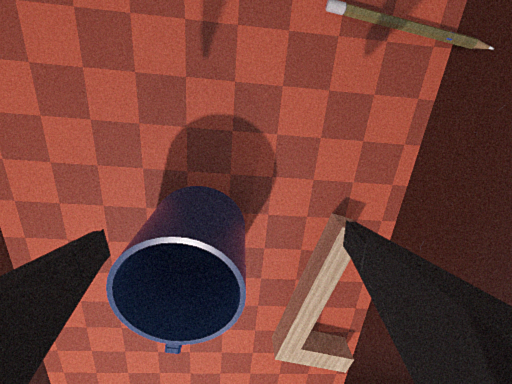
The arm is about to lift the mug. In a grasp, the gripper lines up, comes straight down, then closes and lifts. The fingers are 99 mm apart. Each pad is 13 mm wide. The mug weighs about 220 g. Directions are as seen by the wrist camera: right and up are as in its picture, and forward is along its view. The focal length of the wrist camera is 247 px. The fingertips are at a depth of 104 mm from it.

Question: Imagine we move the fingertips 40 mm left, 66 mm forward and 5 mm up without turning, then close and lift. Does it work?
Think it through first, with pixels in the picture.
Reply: Open fingertips: (106, 214) and (252, 209)
Their height above the table: 50 mm
Way in: clear.
The fingers overlap it by 35 mm from their tips.
They only catch its edge, so the first finger pushes it aside.
Answer: No.
